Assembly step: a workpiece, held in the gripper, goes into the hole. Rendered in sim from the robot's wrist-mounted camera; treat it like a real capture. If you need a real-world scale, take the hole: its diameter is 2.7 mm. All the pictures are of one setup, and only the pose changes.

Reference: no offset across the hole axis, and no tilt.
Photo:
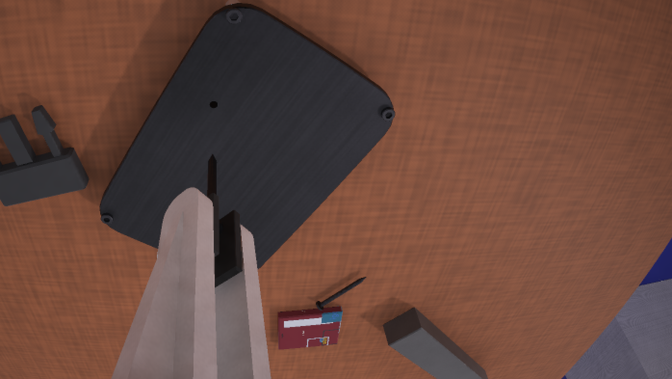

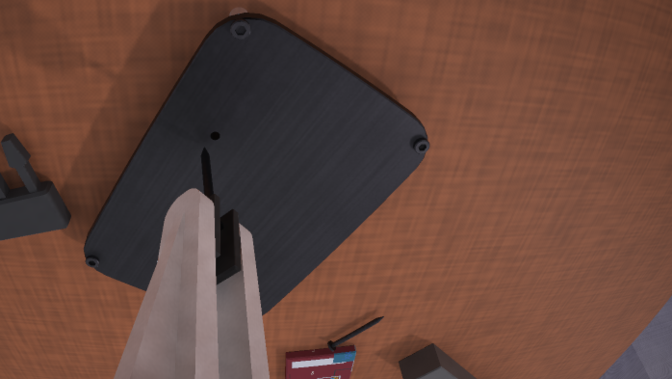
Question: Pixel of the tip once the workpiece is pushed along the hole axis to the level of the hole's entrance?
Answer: [204, 145]
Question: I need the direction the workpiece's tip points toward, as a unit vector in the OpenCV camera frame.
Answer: [-0.11, -0.67, 0.73]

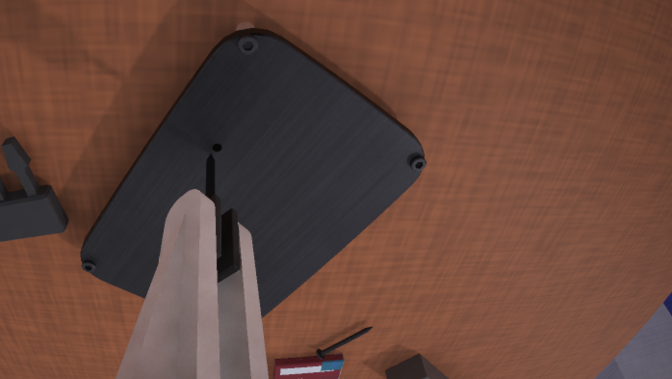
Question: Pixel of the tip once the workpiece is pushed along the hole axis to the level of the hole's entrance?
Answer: [210, 153]
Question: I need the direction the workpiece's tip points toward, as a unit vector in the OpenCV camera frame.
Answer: [-0.03, -0.60, 0.80]

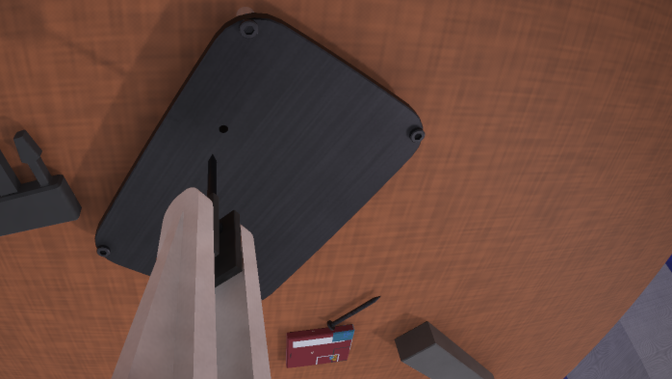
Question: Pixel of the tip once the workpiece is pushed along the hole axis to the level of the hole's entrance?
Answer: [211, 139]
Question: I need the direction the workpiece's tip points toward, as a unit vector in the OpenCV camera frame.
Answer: [-0.03, -0.60, 0.80]

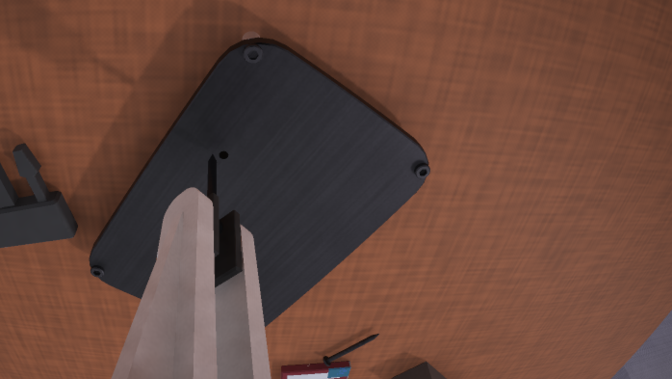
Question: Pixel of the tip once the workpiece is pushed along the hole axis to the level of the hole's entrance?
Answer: [212, 151]
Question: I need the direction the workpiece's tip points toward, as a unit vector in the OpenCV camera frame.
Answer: [-0.03, -0.60, 0.80]

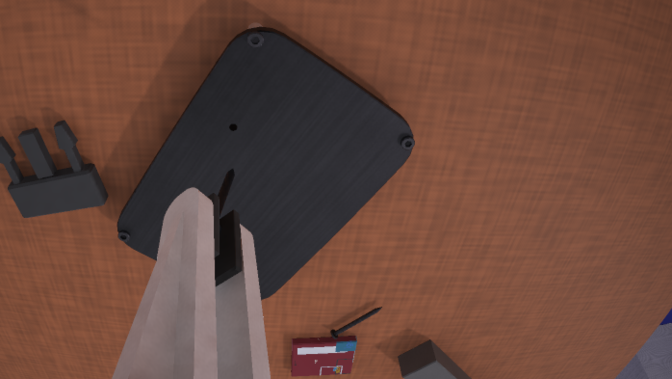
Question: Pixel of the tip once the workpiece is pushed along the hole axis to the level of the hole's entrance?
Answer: [236, 124]
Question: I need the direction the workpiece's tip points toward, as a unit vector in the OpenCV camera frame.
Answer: [0.17, -0.47, 0.87]

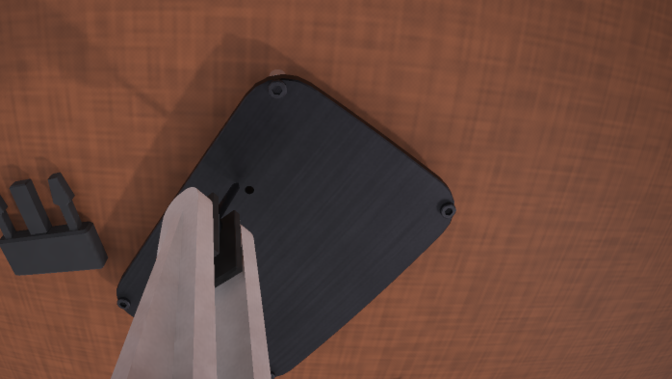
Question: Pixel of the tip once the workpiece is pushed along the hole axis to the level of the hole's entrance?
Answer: [238, 182]
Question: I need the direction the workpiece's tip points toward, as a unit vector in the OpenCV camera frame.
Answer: [0.22, -0.32, 0.92]

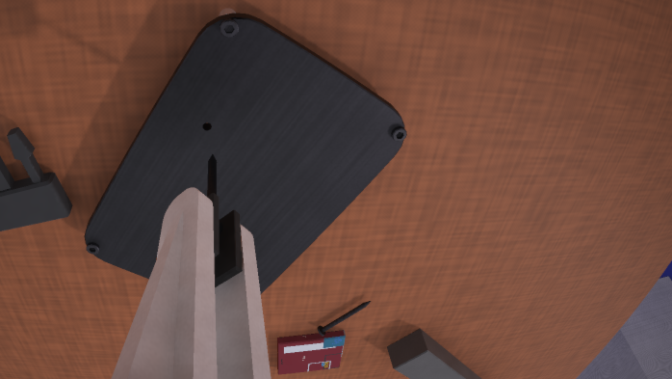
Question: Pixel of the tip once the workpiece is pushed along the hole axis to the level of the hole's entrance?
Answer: [212, 132]
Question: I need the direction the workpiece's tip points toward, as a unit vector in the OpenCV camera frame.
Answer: [-0.03, -0.60, 0.80]
